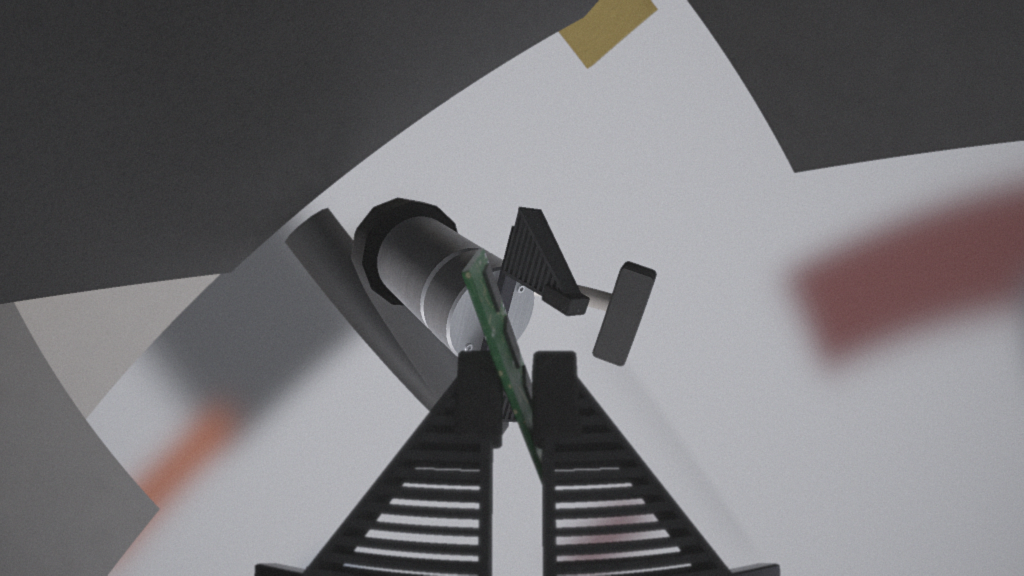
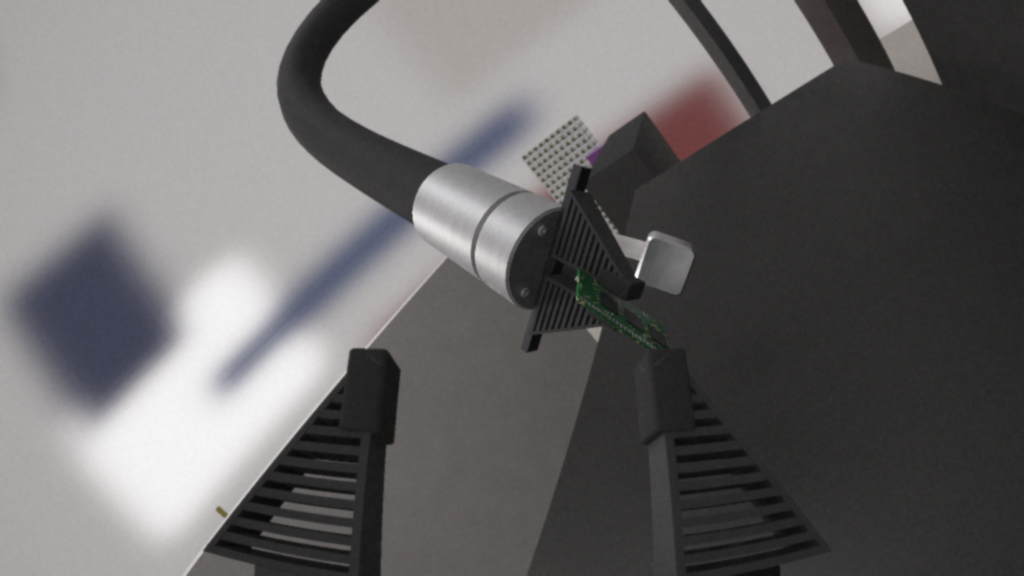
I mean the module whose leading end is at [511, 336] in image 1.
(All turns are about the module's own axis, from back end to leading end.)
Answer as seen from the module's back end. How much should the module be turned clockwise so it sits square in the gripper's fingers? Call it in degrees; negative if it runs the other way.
+19
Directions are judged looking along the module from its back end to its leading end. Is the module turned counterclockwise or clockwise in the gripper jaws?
Counterclockwise
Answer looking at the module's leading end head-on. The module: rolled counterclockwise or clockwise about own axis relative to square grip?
Clockwise
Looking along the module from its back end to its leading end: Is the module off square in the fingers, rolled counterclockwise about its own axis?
Yes
